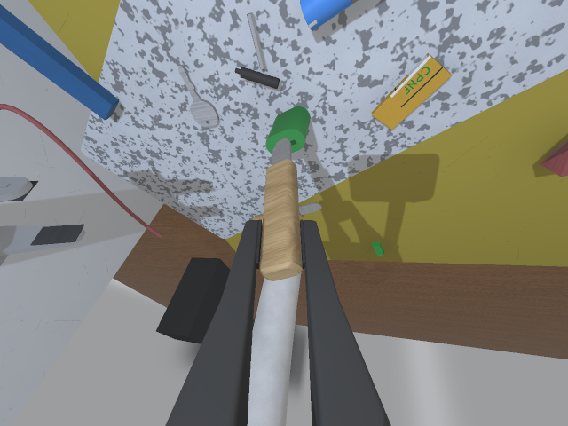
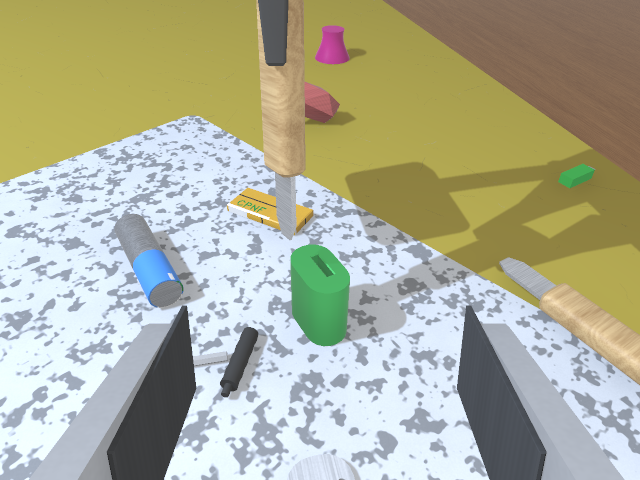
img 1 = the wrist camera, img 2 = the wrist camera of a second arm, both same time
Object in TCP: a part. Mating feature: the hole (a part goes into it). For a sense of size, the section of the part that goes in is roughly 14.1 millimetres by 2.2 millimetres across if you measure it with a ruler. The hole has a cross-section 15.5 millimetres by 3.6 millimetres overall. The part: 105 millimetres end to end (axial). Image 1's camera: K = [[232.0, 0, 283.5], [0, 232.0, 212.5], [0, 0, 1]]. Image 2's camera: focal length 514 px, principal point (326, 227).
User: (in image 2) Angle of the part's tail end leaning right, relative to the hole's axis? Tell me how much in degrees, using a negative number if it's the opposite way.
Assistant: 0
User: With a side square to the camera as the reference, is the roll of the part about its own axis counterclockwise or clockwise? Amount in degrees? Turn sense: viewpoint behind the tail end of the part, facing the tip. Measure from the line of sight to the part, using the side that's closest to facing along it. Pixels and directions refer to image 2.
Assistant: Counterclockwise, 28 deg
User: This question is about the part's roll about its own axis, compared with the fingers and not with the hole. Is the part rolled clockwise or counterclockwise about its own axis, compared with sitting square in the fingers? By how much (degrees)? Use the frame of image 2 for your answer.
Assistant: Counterclockwise, 32 deg
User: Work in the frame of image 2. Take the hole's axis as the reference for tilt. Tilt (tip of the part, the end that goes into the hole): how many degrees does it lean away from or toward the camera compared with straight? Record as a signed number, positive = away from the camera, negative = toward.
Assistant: -11°
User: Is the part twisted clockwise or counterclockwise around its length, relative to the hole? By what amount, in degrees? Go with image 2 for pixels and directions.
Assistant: Counterclockwise, 2 deg
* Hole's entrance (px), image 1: (287, 145)
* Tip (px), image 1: (281, 140)
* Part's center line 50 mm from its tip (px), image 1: (281, 188)
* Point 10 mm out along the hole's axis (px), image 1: (285, 152)
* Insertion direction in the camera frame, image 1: [0.19, -0.77, 0.61]
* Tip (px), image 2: (286, 236)
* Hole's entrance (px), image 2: (322, 264)
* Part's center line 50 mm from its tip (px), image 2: (283, 127)
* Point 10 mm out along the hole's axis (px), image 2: (322, 248)
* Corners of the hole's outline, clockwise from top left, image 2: (311, 256), (317, 254), (334, 273), (327, 276)
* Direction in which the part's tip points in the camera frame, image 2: [-0.01, 0.89, 0.46]
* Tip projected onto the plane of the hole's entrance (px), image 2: (287, 265)
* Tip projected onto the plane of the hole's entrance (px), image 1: (286, 127)
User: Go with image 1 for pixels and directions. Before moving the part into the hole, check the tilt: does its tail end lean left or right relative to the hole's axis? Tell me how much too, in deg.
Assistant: Right, 10 deg
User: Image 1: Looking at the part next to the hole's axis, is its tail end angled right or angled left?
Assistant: Right
